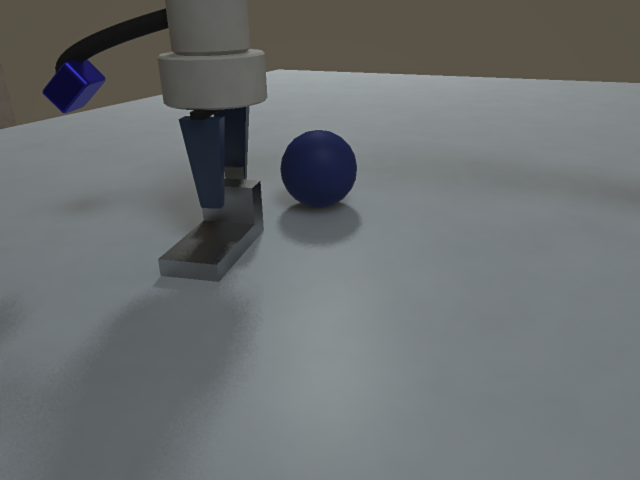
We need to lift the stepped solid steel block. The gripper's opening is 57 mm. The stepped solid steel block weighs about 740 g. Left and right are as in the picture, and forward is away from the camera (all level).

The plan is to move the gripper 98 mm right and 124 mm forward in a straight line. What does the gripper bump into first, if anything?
The stepped solid steel block
